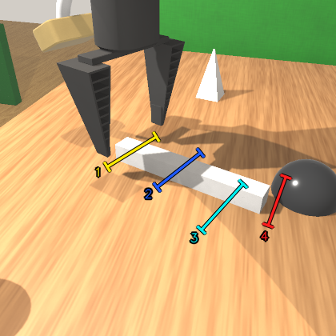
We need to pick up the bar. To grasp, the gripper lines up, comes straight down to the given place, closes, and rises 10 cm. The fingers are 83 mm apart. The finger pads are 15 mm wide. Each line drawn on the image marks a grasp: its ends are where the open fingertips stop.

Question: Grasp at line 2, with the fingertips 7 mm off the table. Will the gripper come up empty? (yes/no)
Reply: no
